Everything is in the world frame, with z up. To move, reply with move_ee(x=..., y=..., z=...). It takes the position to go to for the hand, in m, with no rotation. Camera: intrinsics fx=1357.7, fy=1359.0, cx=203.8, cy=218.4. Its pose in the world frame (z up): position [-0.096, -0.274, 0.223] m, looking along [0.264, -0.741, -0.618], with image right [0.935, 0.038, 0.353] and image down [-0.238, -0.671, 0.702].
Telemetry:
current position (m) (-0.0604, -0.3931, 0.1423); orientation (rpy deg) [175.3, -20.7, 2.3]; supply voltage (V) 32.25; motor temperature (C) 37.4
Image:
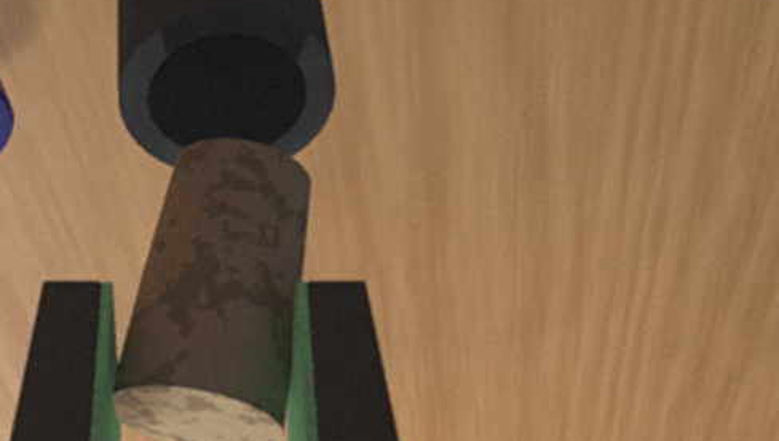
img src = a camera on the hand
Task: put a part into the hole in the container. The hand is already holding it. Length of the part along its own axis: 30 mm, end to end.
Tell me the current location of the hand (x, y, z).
(-0.0604, -0.3931, 0.1423)
